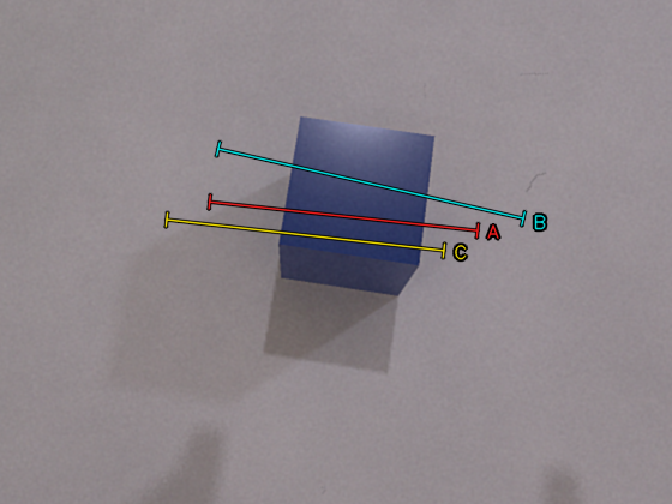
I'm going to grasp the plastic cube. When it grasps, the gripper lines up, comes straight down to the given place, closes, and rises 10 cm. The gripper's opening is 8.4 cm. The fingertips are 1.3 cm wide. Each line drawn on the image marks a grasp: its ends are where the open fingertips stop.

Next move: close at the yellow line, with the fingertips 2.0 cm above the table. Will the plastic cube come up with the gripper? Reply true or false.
true
